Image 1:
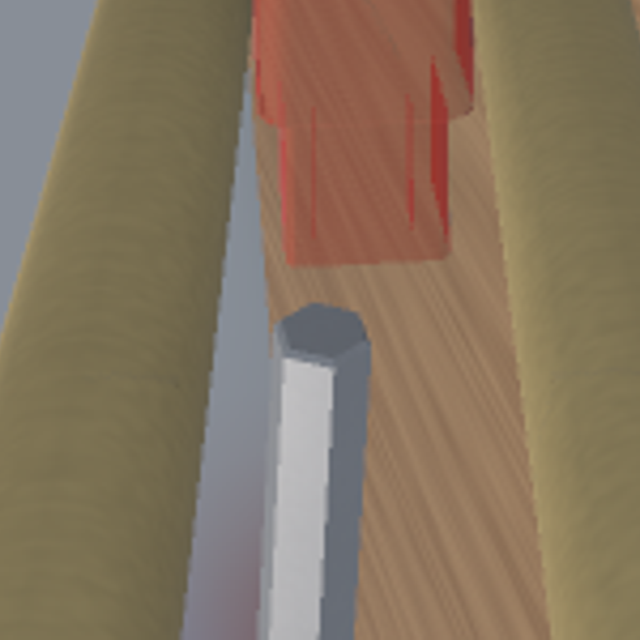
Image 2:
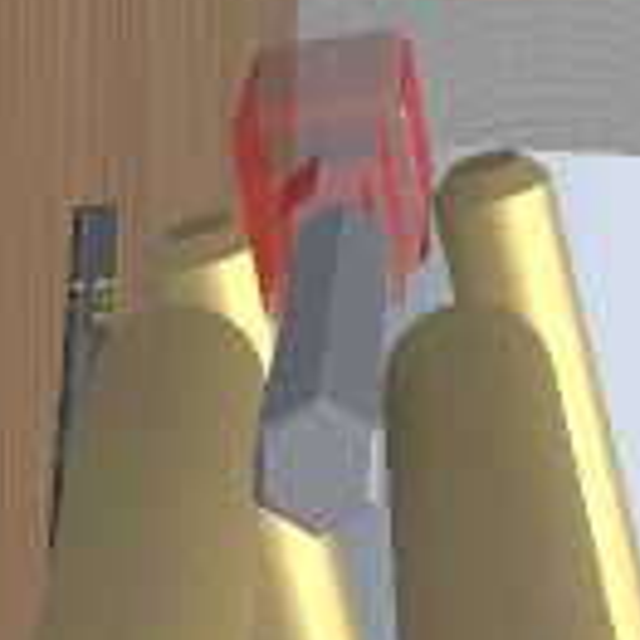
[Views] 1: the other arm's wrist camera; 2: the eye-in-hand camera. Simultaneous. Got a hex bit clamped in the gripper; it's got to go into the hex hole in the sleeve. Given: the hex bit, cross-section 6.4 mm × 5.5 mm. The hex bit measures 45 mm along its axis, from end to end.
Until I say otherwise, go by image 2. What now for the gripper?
Swing the hex bit's back end 10.2 deg away from the camera, pivoting on its tip. Twist it 9.8 deg counterclockwise, as seen from its back end. Shift the hex bit 1.6 mm left and 2.9 mm away from the camera. Then guide it straight in.
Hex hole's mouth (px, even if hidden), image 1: (362, 223)
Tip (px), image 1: (322, 329)
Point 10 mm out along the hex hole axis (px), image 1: (364, 386)
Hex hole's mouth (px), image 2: (322, 241)
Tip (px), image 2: (345, 247)
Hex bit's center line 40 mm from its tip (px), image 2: (320, 435)
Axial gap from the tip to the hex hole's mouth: 7.5 mm
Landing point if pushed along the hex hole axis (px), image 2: (351, 203)
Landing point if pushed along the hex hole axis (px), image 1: (321, 209)
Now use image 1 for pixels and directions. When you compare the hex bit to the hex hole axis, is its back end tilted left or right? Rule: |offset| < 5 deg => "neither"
neither
